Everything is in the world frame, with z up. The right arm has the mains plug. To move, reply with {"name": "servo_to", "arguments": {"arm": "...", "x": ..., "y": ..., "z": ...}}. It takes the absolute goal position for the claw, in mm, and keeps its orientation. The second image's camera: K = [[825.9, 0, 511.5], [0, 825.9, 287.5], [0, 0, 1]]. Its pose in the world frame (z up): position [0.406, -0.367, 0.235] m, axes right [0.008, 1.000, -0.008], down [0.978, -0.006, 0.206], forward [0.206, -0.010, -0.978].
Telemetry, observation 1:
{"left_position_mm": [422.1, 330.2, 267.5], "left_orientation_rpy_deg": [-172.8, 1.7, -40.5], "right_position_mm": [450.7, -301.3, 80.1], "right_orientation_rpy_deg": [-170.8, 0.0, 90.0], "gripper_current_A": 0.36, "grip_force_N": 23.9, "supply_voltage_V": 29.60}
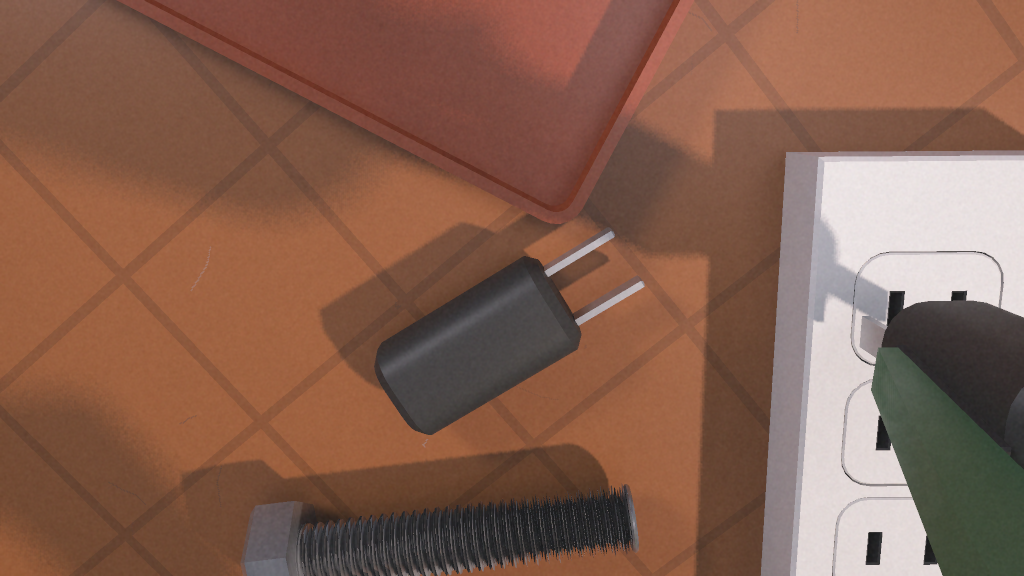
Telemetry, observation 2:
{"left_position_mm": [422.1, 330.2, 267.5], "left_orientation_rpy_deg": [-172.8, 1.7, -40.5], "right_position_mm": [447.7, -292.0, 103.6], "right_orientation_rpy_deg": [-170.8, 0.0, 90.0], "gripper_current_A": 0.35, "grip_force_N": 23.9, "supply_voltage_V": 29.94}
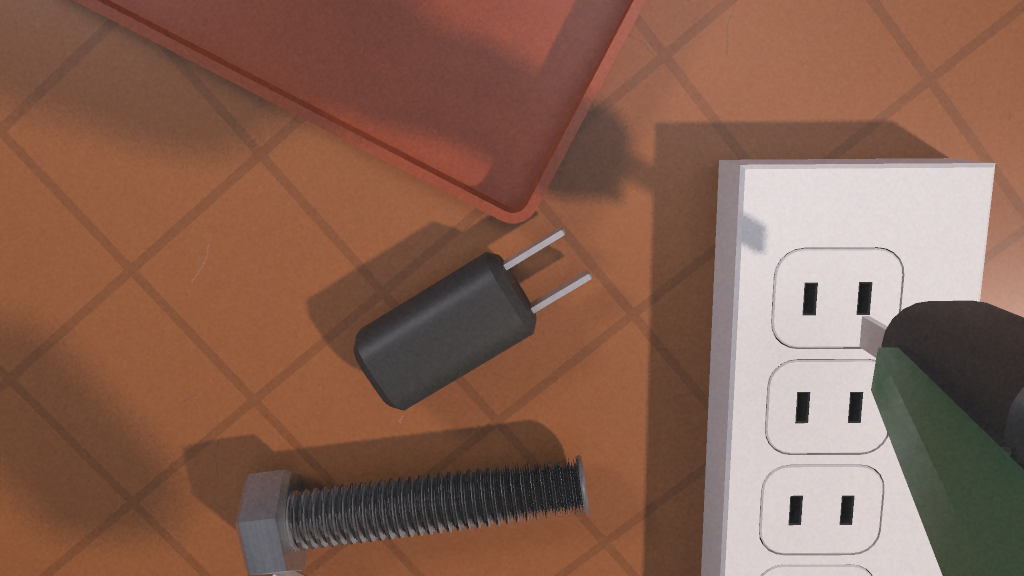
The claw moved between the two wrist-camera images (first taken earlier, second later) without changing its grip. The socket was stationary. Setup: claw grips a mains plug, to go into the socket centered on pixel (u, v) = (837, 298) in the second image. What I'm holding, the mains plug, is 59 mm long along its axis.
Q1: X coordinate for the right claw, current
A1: 447.7 mm

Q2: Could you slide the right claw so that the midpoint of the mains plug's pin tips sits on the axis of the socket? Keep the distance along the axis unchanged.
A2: {"name": "servo_to", "arguments": {"arm": "right", "x": 448.1, "y": -292.0, "z": 103.6}}

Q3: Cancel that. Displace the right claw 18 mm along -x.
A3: {"name": "servo_to", "arguments": {"arm": "right", "x": 429.7, "y": -292.0, "z": 103.6}}
